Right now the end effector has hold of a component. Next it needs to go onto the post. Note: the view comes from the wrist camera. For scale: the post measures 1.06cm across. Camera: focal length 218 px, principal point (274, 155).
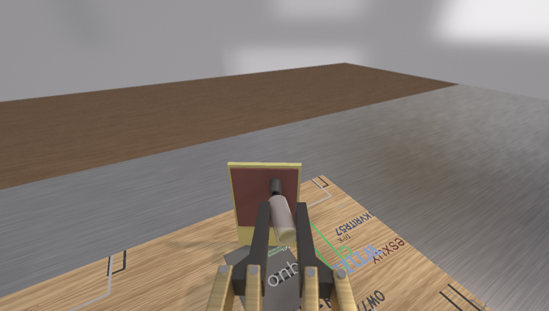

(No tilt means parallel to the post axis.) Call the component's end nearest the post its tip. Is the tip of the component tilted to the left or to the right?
The tip is tilted to the left.
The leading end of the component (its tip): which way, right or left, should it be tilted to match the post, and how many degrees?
Right, 14°
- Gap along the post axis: 8.8 mm
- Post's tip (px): (275, 194)
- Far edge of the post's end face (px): (274, 198)
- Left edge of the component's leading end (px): (267, 203)
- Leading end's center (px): (276, 202)
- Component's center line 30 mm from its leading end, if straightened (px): (275, 234)
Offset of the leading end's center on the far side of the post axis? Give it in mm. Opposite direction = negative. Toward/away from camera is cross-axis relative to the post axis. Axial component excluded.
0.1
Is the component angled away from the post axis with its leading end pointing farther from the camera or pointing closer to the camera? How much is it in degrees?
Farther, 1°
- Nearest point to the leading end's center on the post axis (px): (274, 201)
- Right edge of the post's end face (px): (280, 194)
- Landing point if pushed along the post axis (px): (277, 194)
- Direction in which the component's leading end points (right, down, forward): [-0.20, -0.50, 0.84]
